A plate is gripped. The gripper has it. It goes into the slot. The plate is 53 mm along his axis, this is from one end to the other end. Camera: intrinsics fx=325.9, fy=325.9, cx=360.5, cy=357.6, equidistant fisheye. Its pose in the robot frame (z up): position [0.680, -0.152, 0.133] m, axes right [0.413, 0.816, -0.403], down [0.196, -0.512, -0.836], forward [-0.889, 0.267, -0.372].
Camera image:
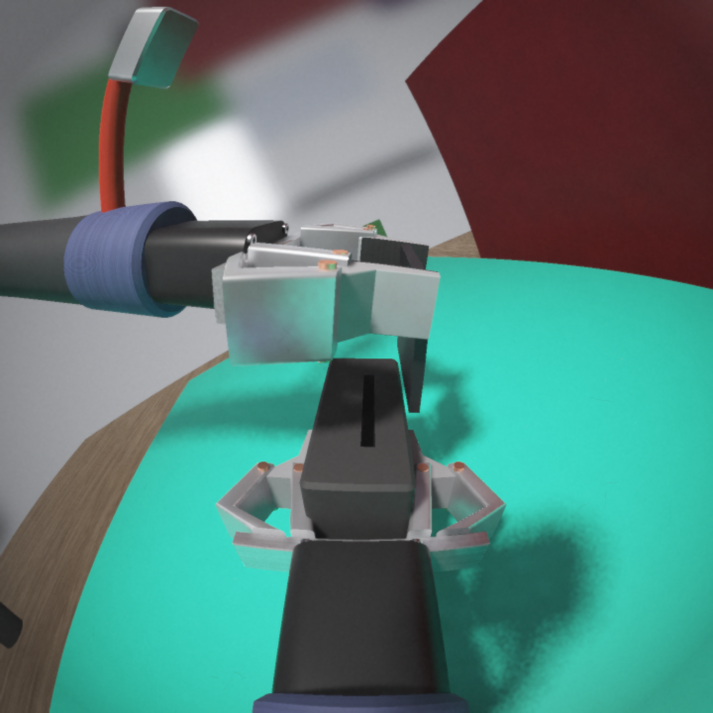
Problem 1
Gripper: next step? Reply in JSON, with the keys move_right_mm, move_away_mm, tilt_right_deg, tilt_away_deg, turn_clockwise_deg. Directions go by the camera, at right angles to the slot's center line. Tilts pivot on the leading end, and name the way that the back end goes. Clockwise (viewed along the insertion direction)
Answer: {"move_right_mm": -15.8, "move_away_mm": -19.6, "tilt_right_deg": 0, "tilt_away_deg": 7, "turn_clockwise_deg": 1}
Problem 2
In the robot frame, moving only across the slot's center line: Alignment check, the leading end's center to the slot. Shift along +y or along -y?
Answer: -y
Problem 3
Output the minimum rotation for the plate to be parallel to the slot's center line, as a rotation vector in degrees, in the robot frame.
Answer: [-4, -5, 3]
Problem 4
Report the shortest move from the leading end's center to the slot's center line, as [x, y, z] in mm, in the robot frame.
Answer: [8.6, -22.7, 6.7]
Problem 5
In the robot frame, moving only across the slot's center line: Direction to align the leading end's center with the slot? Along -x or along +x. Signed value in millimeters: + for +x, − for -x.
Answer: +9
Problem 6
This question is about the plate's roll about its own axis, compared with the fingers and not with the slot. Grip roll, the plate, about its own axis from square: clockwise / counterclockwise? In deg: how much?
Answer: 8 degrees counterclockwise
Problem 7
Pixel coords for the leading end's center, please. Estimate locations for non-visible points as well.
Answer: (406, 375)
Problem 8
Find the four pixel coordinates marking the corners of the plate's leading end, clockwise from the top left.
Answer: (396, 346), (405, 346), (419, 413), (408, 413)
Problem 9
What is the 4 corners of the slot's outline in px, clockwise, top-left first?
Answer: (363, 374), (374, 375), (375, 447), (360, 446)
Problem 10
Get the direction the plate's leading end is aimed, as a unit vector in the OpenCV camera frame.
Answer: [0.02, 0.84, 0.54]
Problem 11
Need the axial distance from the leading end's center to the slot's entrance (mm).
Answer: 4
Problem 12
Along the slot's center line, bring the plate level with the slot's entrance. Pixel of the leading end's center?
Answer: (406, 383)
